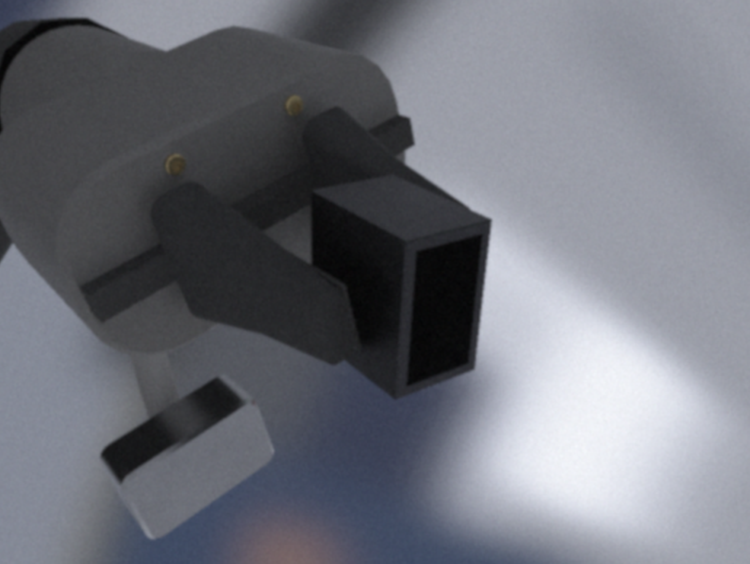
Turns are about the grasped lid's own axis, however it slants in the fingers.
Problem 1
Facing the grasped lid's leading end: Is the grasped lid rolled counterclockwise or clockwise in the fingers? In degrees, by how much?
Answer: clockwise, 17°
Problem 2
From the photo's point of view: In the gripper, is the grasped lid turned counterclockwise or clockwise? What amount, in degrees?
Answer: clockwise, 17°
